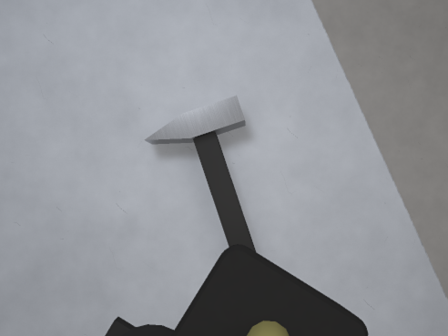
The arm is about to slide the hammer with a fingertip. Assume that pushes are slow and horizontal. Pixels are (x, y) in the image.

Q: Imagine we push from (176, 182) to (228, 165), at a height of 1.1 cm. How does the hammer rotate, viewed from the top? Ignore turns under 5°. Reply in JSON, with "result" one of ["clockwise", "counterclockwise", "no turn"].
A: {"result": "counterclockwise"}

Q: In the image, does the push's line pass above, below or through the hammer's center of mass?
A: Below it

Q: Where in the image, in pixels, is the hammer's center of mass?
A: (206, 133)

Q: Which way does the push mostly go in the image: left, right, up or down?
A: right
